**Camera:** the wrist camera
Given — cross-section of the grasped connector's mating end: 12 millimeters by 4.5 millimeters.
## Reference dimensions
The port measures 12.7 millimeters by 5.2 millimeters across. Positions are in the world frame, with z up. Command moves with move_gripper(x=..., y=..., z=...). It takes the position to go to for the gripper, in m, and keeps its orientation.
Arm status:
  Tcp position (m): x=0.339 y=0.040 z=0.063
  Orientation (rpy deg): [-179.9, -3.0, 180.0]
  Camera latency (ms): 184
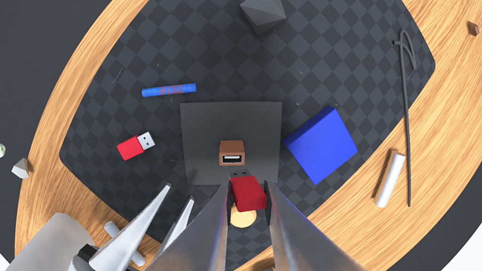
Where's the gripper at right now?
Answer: x=0.339 y=0.040 z=0.063
